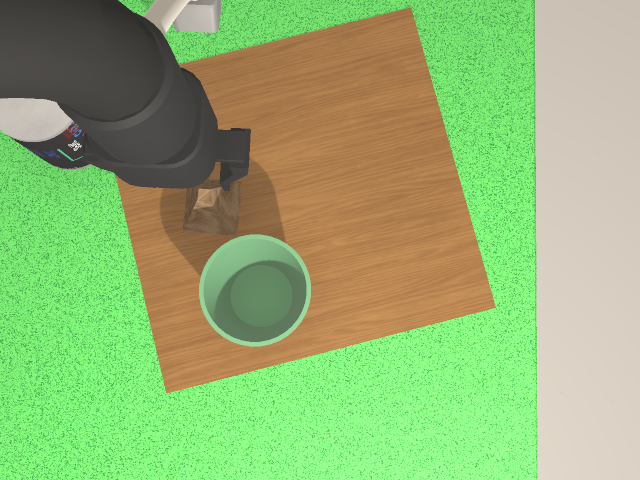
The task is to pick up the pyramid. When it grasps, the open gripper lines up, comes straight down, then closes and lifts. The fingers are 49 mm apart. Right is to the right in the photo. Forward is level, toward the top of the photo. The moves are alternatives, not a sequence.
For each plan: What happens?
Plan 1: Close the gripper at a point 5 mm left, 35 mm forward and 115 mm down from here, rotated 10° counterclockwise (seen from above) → The fingers miss it, and close on air.
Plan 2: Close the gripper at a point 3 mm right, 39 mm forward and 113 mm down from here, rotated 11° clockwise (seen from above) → The fingers miss it, and close on air.
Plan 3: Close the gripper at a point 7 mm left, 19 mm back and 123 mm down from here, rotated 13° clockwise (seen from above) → A finger hits the cup on the way in.
